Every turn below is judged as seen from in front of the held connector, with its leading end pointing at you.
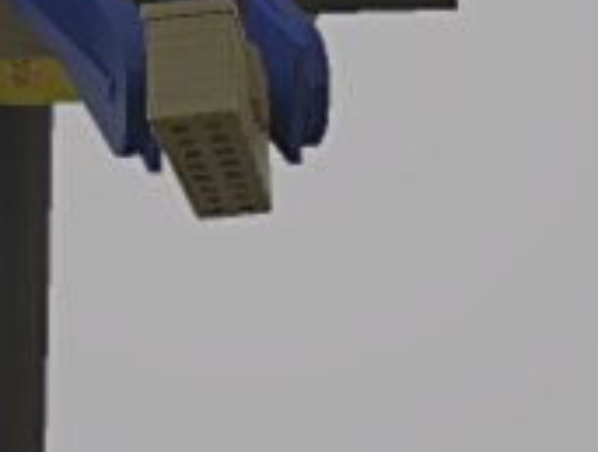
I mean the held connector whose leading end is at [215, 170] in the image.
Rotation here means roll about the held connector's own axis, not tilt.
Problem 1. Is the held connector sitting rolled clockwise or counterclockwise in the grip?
Counterclockwise
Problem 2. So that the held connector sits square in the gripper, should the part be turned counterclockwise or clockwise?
Clockwise
